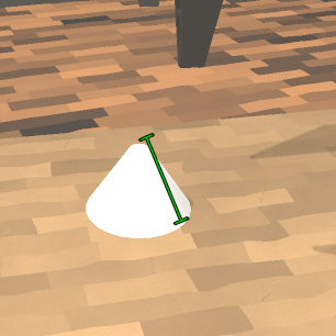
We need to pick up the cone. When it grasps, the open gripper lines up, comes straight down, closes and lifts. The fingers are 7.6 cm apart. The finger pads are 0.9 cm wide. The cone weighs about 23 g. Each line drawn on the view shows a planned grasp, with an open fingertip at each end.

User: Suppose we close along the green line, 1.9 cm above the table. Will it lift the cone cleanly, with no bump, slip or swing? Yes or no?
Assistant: No
